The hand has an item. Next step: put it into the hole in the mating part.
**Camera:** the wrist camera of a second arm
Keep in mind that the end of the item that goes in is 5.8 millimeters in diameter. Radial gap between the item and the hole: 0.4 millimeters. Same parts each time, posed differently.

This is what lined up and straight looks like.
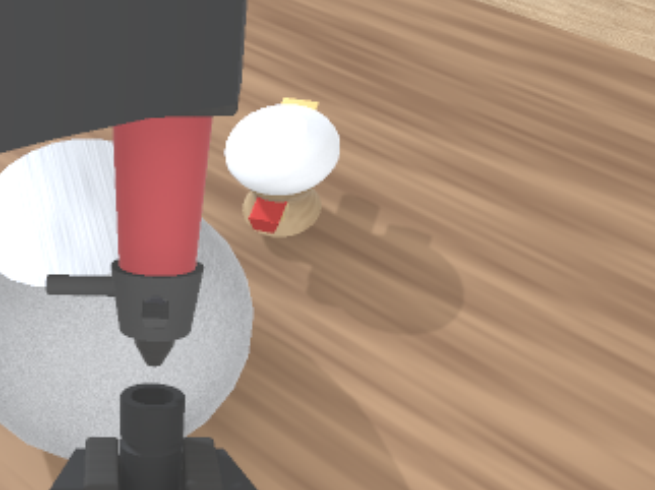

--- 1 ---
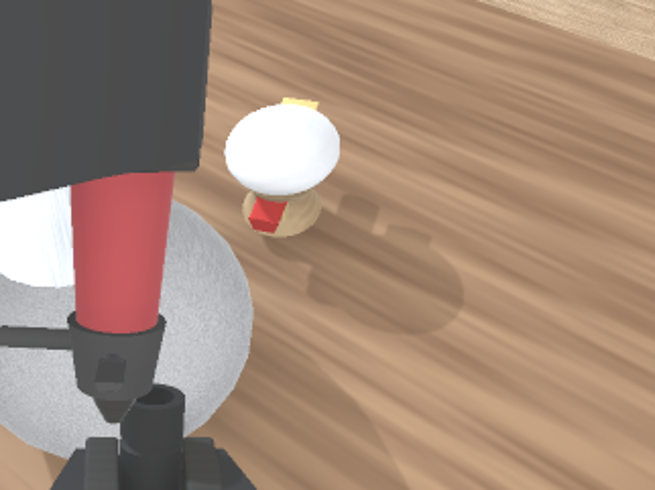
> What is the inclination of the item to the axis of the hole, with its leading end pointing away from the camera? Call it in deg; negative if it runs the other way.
0
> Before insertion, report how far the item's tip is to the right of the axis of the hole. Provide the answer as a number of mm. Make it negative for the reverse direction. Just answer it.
-5.6

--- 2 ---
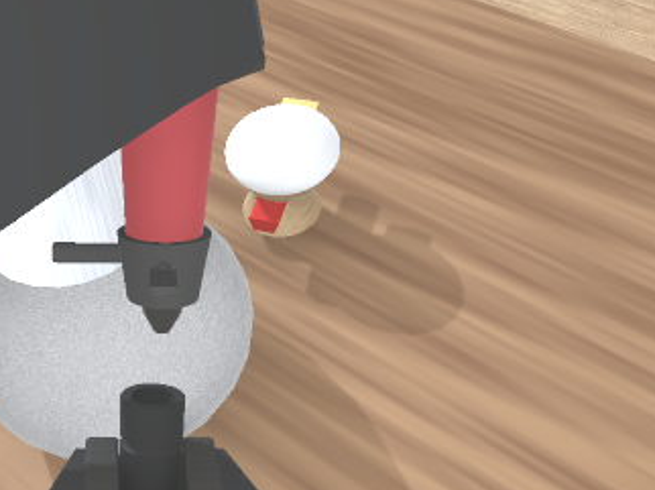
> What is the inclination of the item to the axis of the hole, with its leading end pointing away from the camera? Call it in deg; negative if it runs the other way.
3
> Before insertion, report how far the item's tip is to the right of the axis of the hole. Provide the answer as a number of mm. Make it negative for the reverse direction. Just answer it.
1.0

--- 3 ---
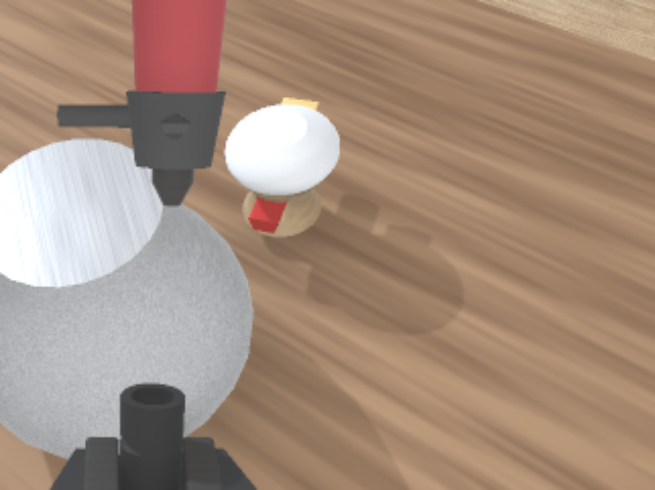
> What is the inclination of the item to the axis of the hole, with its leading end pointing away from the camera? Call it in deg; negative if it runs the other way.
-2
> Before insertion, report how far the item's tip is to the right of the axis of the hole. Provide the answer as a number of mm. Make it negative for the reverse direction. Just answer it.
1.7

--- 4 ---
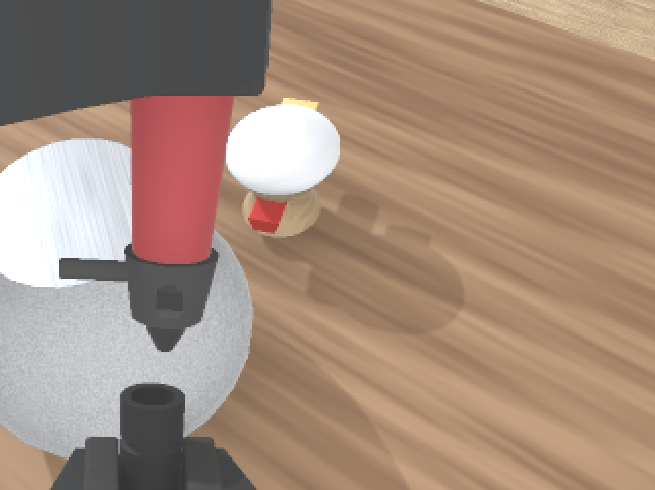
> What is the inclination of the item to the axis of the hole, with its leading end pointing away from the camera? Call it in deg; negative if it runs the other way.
4
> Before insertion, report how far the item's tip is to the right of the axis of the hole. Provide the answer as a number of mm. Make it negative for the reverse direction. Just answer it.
1.5
